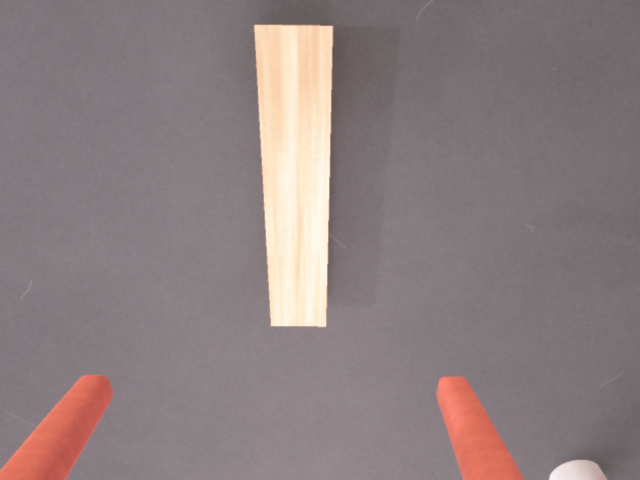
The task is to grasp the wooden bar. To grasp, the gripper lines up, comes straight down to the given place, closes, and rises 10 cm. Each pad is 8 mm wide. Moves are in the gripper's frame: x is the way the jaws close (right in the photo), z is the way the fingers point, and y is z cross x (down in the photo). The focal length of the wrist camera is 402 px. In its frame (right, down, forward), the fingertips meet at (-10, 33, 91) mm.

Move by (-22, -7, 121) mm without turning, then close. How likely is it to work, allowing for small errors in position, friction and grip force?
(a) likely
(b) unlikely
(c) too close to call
c

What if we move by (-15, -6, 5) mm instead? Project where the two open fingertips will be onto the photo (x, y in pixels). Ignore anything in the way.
(50, 350) and (371, 351)

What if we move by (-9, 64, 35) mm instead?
(170, 436) and (366, 437)
